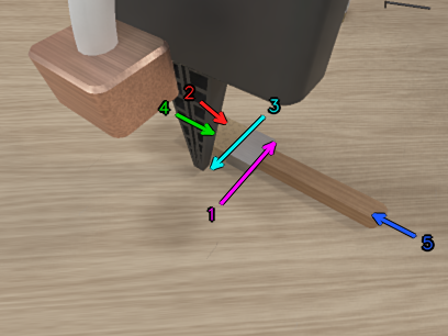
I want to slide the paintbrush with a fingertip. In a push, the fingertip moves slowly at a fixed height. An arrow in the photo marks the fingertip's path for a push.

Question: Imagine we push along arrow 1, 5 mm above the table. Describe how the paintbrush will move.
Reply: It slides, and turns clockwise by about 20° (seen from above).
